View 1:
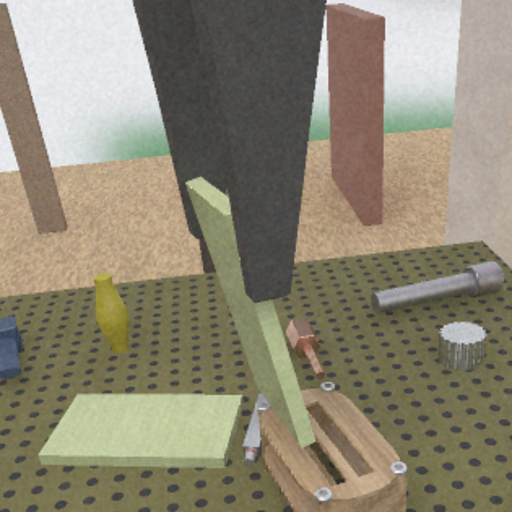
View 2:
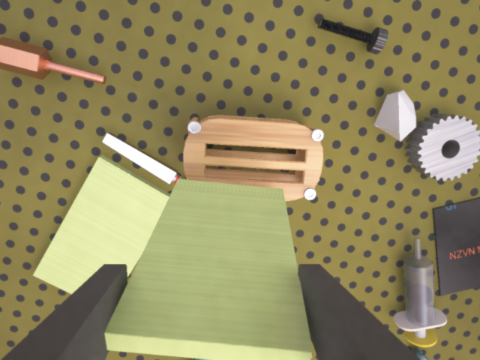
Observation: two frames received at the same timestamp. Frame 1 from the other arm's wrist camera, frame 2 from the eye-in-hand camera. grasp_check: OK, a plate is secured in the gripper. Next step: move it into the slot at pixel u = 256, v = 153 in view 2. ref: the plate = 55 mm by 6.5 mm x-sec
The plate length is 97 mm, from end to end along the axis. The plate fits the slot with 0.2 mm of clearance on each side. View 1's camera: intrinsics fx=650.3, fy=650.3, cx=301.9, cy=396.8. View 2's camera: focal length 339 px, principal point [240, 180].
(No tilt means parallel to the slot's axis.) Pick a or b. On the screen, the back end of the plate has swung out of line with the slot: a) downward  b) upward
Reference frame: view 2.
a
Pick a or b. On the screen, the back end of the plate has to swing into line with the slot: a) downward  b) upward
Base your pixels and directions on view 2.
b
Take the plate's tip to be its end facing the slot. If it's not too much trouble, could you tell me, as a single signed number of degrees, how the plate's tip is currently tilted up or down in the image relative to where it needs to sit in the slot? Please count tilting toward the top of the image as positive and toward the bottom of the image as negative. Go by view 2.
+10°
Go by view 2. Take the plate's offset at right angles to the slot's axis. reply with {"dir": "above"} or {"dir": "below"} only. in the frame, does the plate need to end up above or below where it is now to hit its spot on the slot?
{"dir": "above"}
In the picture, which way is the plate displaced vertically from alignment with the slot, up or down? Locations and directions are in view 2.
Down
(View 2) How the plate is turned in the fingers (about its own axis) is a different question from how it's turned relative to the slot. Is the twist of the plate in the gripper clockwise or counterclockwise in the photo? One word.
clockwise
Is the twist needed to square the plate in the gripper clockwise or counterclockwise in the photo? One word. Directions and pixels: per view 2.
counterclockwise
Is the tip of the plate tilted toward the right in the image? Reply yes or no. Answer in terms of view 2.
yes
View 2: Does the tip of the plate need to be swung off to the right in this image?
No.
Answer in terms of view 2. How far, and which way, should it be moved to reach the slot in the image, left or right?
14.4 mm right
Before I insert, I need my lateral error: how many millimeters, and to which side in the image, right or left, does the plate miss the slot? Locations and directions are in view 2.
14.4 mm, left
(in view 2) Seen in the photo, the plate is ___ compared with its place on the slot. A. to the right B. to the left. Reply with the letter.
B
